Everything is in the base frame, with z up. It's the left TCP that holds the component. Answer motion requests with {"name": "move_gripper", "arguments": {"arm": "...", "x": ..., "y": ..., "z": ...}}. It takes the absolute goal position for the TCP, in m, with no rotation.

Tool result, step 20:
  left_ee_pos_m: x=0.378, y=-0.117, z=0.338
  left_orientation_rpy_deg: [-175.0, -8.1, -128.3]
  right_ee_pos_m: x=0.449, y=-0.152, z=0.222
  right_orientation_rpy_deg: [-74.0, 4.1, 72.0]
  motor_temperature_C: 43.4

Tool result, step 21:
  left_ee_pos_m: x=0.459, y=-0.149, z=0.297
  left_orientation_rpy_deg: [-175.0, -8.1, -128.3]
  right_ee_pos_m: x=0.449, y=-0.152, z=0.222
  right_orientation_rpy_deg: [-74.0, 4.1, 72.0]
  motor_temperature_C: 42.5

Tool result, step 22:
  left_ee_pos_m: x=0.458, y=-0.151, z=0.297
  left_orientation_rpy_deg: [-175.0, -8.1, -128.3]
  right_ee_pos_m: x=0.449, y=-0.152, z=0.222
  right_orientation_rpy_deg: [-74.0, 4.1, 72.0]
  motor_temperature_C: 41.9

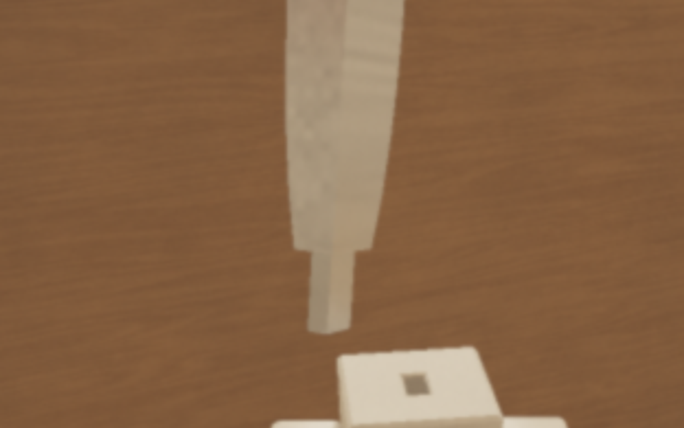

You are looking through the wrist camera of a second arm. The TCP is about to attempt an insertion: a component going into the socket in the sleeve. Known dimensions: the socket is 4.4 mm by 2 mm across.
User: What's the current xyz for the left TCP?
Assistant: x=0.458, y=-0.151, z=0.297
